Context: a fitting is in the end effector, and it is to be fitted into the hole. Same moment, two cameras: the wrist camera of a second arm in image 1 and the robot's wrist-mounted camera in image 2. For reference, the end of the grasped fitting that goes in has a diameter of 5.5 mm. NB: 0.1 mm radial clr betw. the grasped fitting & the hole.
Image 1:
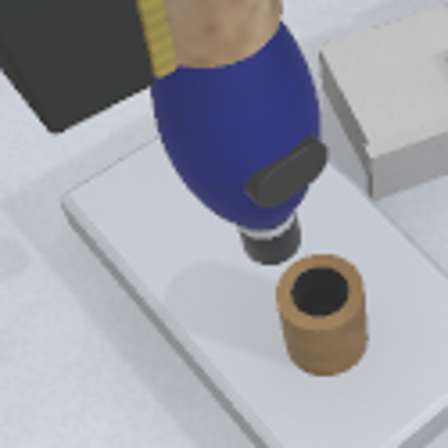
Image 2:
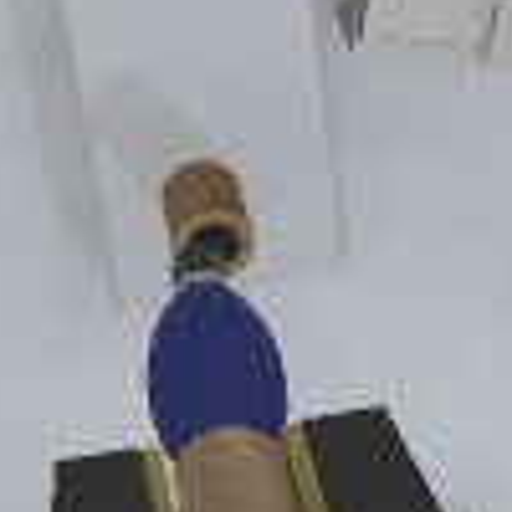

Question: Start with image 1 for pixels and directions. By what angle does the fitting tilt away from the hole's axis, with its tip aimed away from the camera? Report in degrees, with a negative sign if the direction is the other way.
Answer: 1

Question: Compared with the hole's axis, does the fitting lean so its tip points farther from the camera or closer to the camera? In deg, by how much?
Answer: Farther, 1°

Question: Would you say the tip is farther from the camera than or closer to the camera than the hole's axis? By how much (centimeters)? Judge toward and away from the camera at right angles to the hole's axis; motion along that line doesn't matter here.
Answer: Farther, 0.2 cm

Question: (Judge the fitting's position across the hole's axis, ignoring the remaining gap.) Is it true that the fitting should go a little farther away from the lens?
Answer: No

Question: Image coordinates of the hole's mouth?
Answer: x=320, y=291

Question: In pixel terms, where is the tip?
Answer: x=272, y=241

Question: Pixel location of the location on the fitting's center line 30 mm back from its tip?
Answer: x=218, y=35

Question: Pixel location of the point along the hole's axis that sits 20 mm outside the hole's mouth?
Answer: x=303, y=175

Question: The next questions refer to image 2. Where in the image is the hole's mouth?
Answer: x=213, y=246

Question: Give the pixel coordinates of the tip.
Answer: x=197, y=264

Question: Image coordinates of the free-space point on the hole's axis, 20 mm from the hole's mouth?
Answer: x=241, y=360

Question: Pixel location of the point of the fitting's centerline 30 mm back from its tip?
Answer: x=227, y=455

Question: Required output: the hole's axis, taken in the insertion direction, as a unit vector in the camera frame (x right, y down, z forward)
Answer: [-0.04, -0.55, 0.84]

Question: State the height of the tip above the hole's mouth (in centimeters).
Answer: 0.8 cm

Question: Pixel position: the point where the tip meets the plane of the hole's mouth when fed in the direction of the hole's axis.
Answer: x=187, y=223

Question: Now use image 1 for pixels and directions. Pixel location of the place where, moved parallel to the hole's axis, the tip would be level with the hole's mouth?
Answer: x=280, y=282

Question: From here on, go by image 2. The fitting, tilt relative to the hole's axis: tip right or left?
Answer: Right

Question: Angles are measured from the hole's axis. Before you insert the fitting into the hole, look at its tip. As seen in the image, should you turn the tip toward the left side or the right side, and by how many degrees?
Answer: The left side, 2 degrees
